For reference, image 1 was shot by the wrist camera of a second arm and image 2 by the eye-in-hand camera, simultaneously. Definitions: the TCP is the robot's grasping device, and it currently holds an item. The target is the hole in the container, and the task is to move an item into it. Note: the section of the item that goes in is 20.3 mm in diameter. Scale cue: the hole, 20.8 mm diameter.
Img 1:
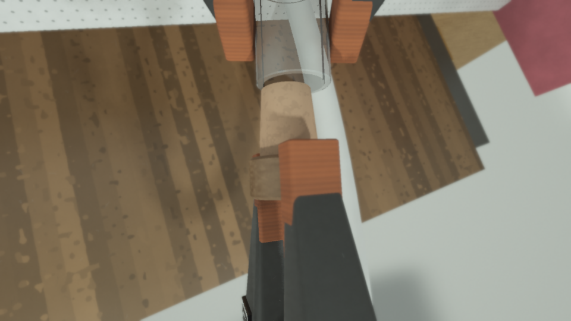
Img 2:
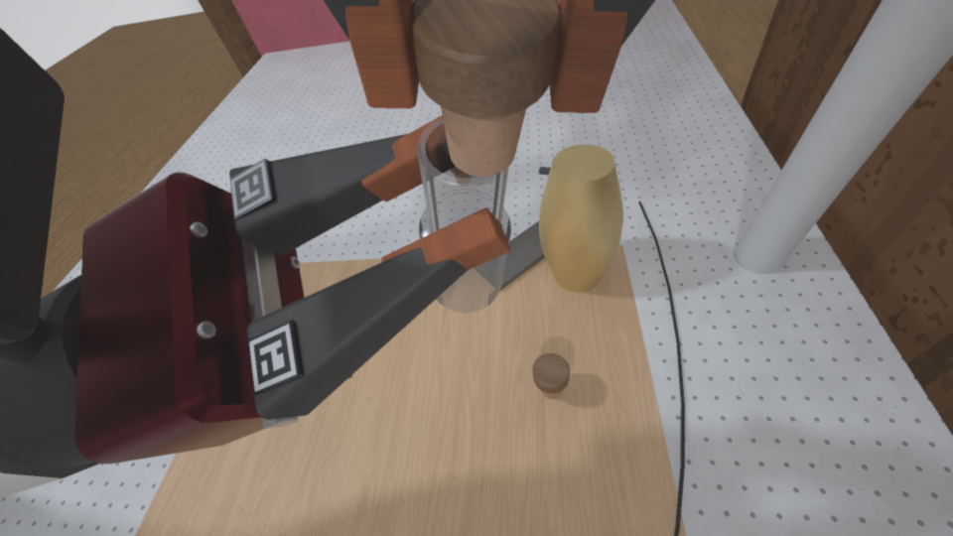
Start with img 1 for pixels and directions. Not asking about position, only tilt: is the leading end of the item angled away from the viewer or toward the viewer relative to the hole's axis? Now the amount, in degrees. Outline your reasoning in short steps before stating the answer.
If it were straight, the item would be seen about 72° from end-on
It's seen about 71° from end-on
Its back end leans 72 - 71 = 1° toward the viewer, so its leading end points away from the viewer
Final answer: 1 deg away
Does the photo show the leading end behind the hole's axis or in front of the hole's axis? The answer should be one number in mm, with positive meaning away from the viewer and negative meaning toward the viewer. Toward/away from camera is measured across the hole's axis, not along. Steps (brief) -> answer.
Img 1: leading end at (285,90), hole at (293,85)
Img 2: leading end at (482,150), hole at (464,147)
Let g be the gap along the axis, d the offset away from img 1's camera, and s the offset to the right in img 1
s ≈ -2.8 mm
In img 1 it looks 1.6 mm out along the axis: 0.94 g + 0.33 d + 0.01 s = 1.6
In img 2 it looks 4.7 mm across the axis (right is positive): 0.95 d - 0.31 s = 4.7
Solving: g = 0.3 mm, d = 4.0 mm
Final answer: +4.0
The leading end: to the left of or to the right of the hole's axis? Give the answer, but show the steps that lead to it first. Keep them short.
Leading end at (285,90), hole at (293,85)
Gap along the axis ≈ 0.3 mm
Pushed straight in, it lands at (285,89)
Its miss has a component of 8.1 px to the left
Scale that way ≈ 2.89 px/mm
Offset = 8.1 / 2.89 = 2.8 mm
Final answer: Left
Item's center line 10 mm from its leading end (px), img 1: (287,118)
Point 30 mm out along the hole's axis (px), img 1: (297,174)
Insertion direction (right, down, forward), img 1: [-0.04, -1.00, 0.04]
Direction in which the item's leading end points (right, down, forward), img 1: [-0.05, -1.00, 0.05]
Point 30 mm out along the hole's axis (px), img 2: (463,41)
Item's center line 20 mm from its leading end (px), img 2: (484,86)
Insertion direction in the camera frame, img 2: [-0.02, 0.44, 0.90]
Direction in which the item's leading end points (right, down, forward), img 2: [-0.01, 0.45, 0.89]
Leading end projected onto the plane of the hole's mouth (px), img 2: (482,151)
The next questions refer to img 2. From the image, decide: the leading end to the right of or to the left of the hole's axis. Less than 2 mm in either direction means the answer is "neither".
Right
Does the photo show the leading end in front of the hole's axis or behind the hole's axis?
In front
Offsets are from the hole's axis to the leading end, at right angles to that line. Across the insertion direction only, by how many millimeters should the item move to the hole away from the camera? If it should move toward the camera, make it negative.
+1.3 mm
